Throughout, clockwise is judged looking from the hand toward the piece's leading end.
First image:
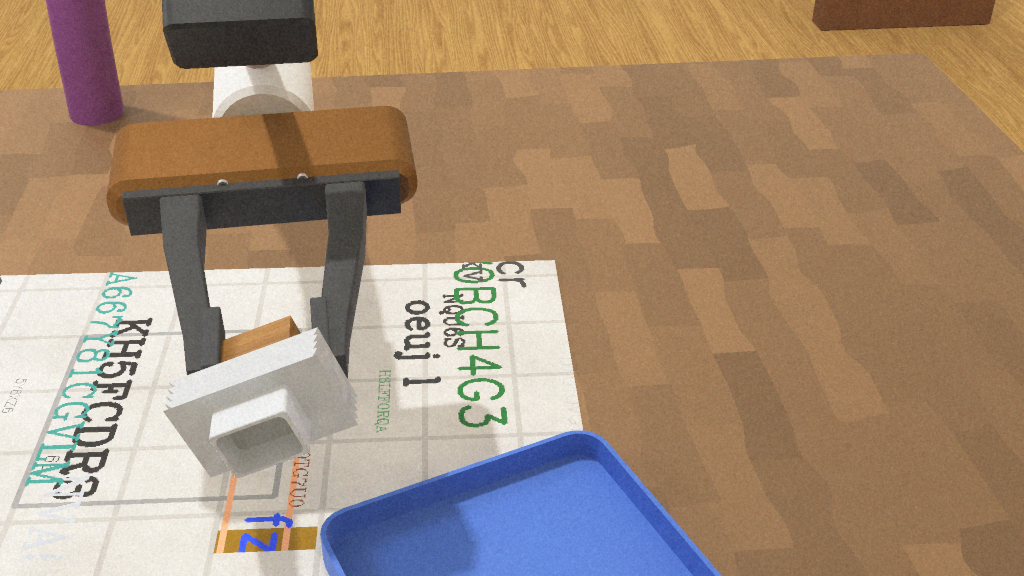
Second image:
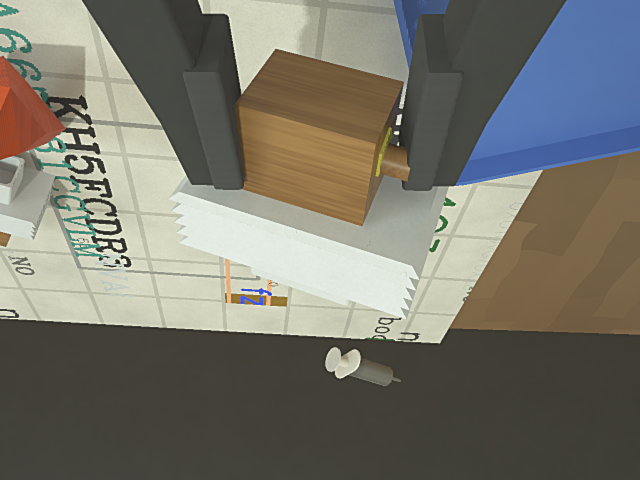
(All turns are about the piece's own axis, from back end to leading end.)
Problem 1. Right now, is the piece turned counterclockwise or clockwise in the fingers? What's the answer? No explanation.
clockwise
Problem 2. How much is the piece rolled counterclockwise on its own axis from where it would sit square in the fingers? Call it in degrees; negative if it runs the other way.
-20
